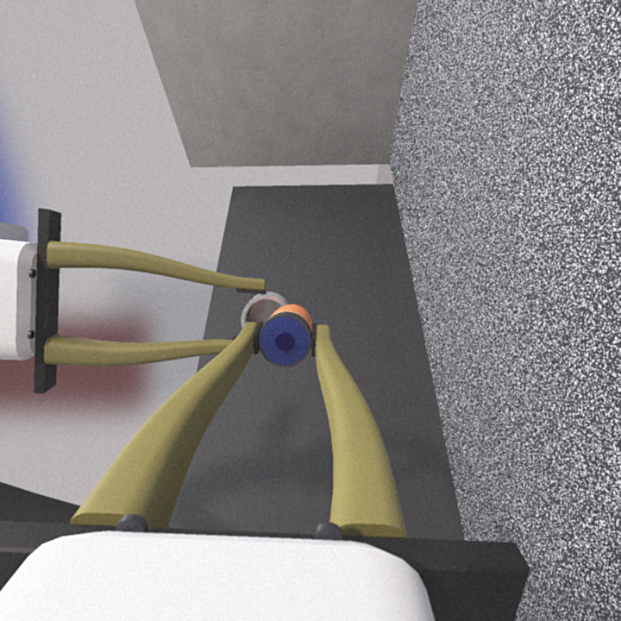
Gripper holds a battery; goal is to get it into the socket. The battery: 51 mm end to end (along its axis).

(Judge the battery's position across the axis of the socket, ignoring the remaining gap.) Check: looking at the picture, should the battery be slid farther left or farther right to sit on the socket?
Farther left
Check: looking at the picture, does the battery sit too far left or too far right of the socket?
Too far right
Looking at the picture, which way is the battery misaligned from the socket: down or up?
Down
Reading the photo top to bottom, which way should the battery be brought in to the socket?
Toward the top
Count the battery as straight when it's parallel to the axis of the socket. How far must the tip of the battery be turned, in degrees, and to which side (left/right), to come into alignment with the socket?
5 degrees, left
